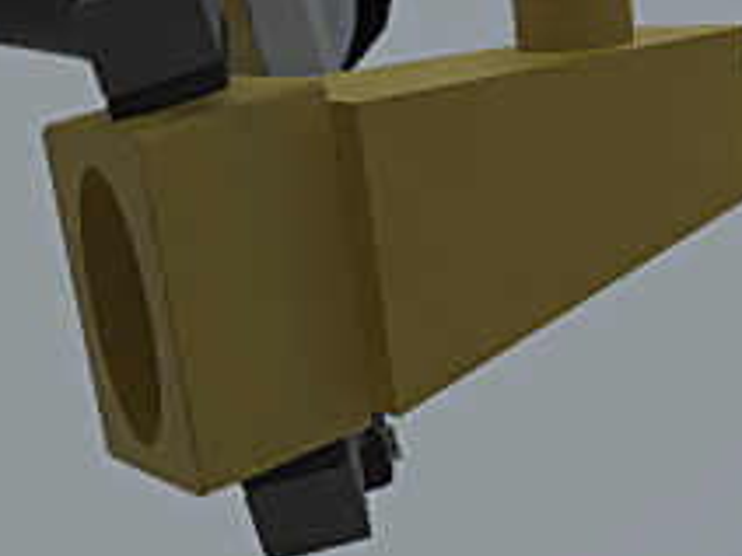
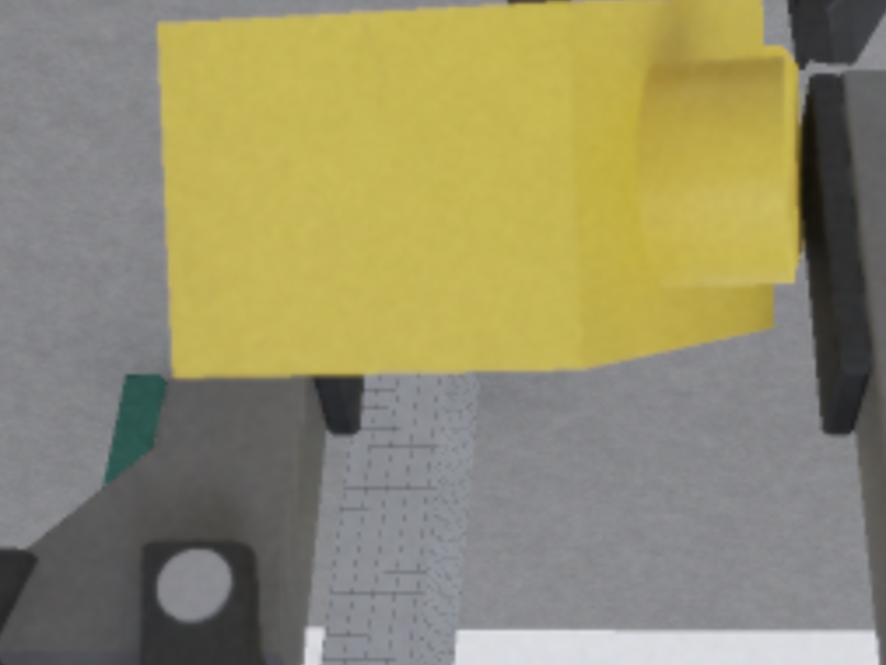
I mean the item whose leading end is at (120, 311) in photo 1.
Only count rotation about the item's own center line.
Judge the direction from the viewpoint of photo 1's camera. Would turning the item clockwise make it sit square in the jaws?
no

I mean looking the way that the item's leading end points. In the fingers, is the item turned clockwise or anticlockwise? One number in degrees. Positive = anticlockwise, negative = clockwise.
2

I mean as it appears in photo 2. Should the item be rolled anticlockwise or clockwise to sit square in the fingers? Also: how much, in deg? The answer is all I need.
clockwise, 2°
